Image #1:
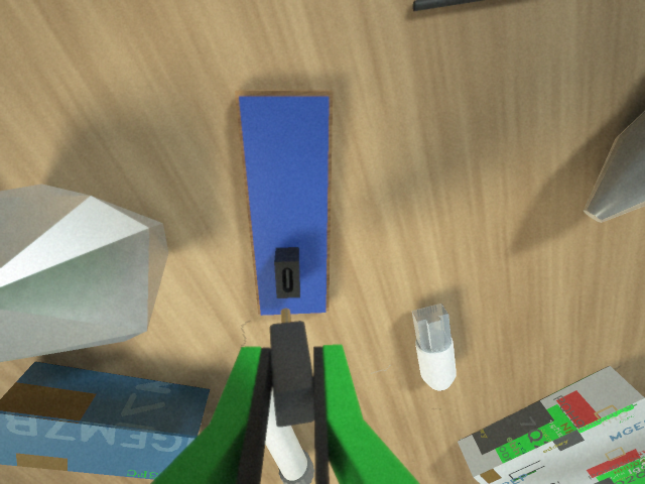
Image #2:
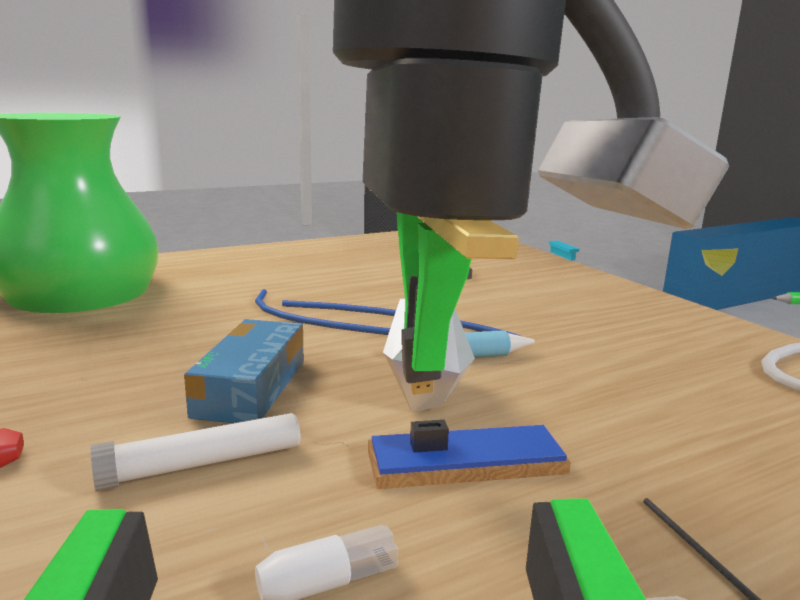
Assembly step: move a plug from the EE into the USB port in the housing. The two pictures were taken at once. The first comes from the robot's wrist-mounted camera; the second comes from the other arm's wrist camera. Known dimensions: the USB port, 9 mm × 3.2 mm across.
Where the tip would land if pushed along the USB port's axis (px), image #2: (421, 425)
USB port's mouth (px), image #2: (429, 425)
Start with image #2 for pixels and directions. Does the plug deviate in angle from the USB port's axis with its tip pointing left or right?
Right
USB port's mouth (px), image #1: (287, 280)
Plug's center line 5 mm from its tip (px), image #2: (422, 380)
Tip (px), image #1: (285, 318)
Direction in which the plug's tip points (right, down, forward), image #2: [0.06, 0.91, 0.42]
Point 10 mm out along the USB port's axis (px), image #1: (286, 300)
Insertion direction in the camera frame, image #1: [-0.07, -0.45, 0.89]
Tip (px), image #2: (422, 392)
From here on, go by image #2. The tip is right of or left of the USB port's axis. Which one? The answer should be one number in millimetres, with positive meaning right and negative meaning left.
-3.0
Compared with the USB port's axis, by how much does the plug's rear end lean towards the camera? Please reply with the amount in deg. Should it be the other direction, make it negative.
7
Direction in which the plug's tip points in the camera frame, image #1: [-0.17, -0.54, 0.83]
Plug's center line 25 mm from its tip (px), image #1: (295, 407)
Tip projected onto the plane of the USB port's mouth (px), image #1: (287, 288)
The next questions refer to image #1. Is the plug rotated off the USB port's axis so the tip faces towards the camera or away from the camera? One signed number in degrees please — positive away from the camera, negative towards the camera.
-5
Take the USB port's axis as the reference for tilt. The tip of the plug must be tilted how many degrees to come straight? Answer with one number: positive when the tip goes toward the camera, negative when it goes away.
-5°
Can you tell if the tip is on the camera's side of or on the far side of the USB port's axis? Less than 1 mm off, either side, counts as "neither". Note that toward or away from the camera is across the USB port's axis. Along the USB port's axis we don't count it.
Far side
